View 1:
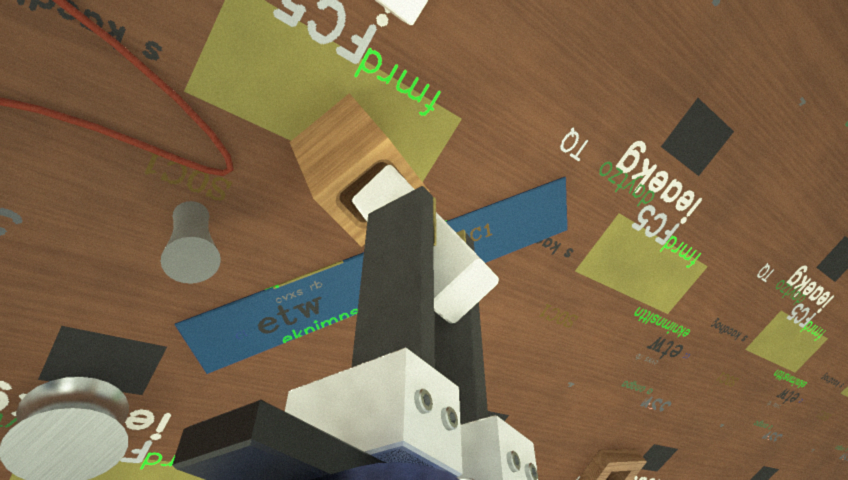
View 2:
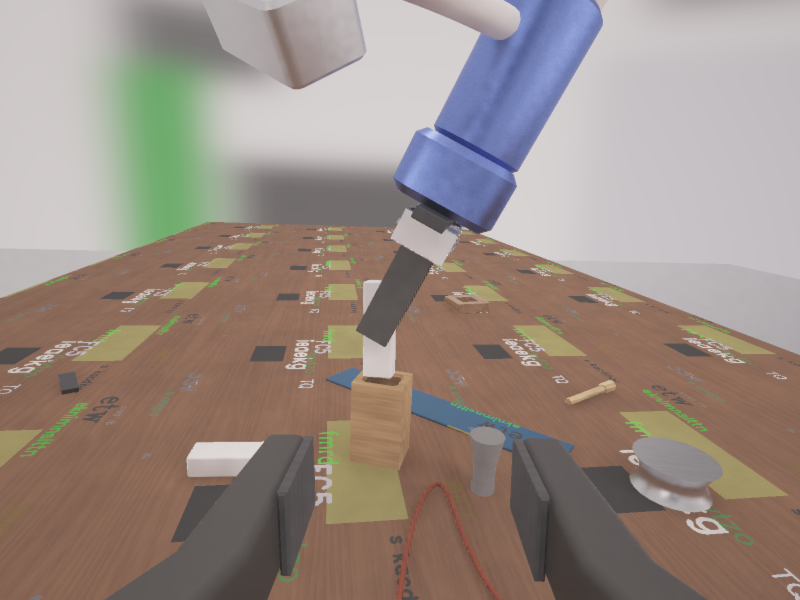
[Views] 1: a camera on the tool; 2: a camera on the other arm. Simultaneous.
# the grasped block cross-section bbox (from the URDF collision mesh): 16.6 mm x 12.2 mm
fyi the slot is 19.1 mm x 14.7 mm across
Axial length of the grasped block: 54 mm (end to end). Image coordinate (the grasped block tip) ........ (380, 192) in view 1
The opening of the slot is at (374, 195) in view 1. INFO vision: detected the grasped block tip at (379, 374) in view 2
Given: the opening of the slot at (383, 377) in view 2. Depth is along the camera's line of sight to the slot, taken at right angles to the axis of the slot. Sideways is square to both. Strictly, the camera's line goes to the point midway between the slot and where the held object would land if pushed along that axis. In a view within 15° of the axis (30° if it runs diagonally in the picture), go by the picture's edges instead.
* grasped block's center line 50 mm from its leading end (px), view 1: (458, 284)
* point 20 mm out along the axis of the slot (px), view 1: (393, 224)
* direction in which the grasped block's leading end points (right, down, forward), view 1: [-0.45, -0.52, 0.73]
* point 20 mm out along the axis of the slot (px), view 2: (384, 344)
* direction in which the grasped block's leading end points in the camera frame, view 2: [-0.02, 0.99, 0.13]
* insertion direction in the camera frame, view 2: [-0.04, 0.97, 0.25]
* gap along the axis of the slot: 1.7 mm
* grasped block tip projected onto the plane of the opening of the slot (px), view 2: (379, 377)
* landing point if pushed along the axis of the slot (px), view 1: (379, 189)

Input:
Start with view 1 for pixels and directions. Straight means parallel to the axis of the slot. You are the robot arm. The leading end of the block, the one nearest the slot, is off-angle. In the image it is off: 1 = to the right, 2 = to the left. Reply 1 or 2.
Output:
2

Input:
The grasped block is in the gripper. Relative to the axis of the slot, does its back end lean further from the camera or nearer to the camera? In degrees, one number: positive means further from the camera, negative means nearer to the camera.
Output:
6

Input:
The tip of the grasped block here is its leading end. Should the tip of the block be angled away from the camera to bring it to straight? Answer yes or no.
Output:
yes

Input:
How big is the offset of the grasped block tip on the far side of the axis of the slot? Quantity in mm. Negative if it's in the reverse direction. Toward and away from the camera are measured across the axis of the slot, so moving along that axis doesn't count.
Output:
-0.6

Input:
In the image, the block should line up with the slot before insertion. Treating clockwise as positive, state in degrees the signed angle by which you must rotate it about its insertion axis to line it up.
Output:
+4°

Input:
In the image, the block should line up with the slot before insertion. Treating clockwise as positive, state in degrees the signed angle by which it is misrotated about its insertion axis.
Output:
-4°

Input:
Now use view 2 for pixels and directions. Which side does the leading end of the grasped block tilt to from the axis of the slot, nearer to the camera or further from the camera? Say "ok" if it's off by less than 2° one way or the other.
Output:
nearer

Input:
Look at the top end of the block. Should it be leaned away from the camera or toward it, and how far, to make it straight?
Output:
Toward the camera, 7 degrees
